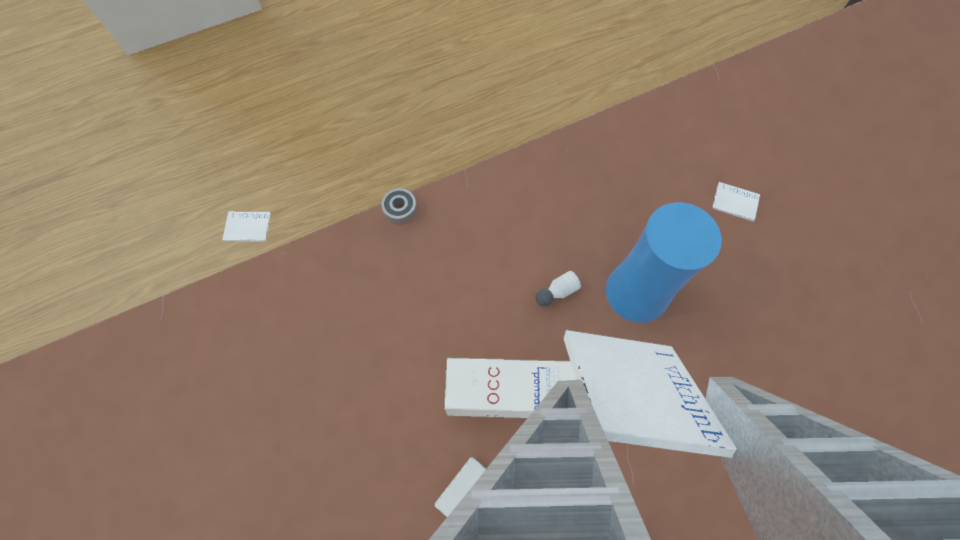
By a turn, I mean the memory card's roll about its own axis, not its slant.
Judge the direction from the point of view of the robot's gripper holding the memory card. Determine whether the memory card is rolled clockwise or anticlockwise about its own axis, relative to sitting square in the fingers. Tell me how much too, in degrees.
11.1° clockwise
